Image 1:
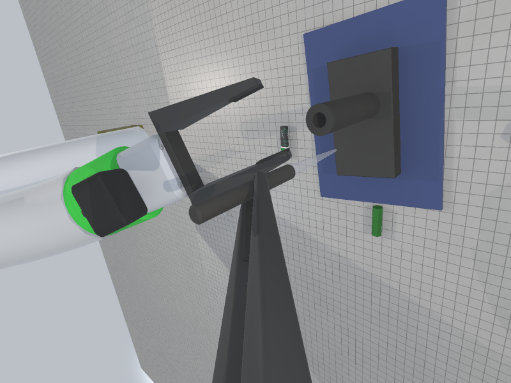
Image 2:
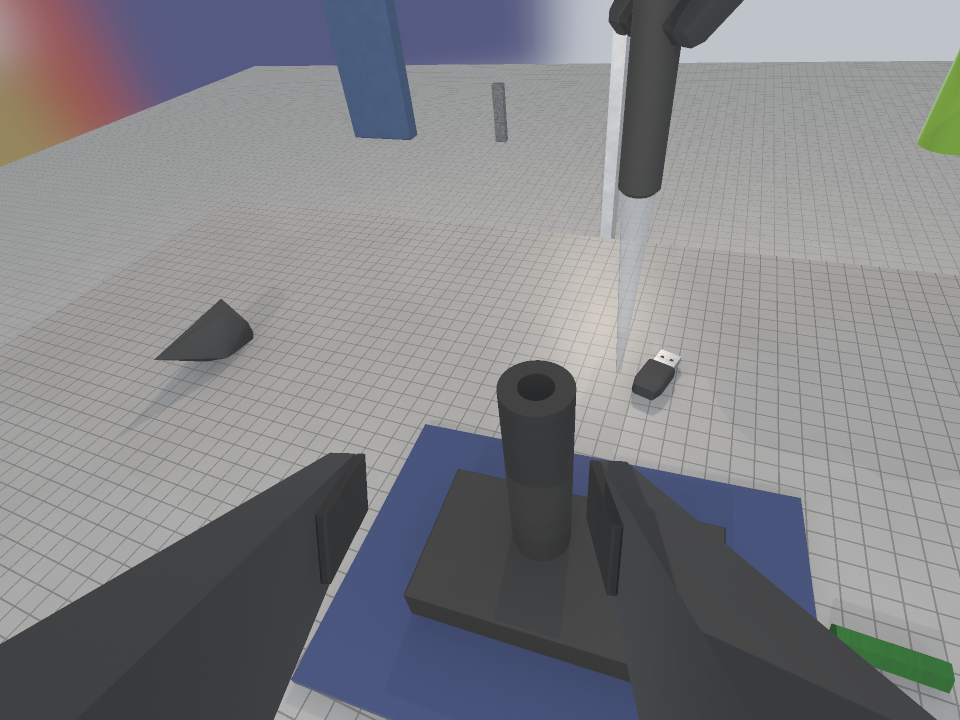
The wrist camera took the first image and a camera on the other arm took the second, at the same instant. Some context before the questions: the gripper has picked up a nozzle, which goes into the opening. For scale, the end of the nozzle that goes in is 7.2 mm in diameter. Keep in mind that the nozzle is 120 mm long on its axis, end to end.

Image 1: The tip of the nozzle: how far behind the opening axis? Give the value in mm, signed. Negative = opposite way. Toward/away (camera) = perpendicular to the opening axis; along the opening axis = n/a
-5

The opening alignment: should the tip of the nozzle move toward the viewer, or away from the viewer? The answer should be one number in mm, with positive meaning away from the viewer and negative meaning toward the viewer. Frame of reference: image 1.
5
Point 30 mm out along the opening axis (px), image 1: [293, 128]
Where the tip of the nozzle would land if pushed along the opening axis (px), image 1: [335, 150]
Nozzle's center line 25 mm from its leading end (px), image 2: [626, 298]
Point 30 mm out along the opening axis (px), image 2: [532, 298]
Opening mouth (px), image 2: [535, 386]

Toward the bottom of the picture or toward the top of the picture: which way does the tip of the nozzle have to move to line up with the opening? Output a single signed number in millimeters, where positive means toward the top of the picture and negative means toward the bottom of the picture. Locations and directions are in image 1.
23
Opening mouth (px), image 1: [319, 120]
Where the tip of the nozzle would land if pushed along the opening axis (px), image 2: [618, 372]
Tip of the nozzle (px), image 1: [335, 150]
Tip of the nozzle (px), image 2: [618, 371]
